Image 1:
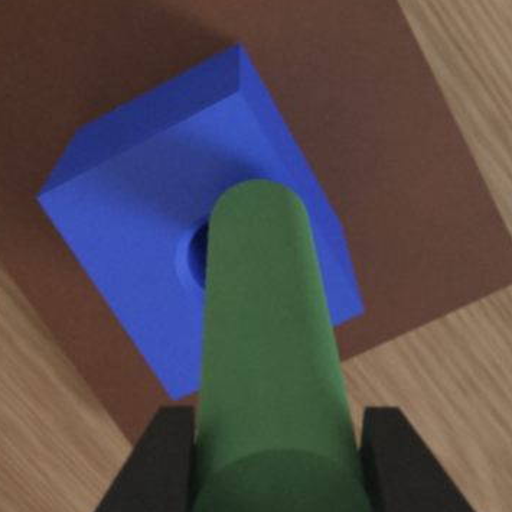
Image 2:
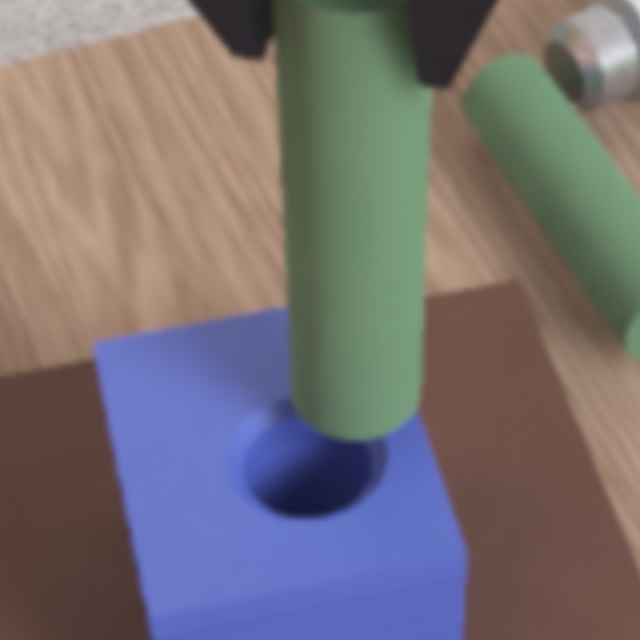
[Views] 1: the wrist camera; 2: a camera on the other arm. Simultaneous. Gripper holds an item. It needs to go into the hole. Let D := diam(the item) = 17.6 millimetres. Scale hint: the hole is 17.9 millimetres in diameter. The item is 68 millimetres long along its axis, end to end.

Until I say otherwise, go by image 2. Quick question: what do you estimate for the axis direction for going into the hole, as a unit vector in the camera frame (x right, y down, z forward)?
[0.03, 0.61, 0.79]
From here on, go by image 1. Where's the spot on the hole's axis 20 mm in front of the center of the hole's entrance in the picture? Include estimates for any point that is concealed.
x=233, y=320
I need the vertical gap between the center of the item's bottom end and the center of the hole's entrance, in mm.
4
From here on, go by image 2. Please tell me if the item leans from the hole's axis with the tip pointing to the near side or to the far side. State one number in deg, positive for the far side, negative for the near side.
0
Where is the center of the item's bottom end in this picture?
x=355, y=390
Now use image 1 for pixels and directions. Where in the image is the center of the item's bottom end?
x=259, y=225
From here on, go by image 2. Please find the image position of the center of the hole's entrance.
x=306, y=456
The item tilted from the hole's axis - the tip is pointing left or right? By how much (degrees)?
1° left
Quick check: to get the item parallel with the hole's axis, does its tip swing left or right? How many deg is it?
1° right
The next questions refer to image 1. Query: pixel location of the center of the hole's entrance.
x=234, y=262
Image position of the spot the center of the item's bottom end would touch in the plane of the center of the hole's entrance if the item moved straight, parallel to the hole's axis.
x=258, y=215
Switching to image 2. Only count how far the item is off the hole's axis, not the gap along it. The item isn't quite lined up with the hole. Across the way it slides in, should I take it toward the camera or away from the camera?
toward
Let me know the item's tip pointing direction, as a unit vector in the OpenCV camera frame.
[0.02, 0.61, 0.79]
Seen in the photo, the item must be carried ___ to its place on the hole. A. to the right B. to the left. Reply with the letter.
B
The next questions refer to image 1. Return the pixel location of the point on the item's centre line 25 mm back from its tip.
x=264, y=297
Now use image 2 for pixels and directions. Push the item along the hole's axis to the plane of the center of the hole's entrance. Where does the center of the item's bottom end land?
x=356, y=411
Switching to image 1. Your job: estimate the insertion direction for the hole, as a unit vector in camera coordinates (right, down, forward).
[0.00, -0.32, 0.95]
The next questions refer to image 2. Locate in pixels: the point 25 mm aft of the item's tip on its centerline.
x=355, y=257
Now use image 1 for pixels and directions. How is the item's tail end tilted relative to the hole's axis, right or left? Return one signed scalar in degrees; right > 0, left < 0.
1
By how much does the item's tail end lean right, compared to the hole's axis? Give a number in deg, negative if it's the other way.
1
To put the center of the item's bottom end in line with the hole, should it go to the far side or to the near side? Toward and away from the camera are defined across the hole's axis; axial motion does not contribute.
Far side
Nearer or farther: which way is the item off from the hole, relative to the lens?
Nearer
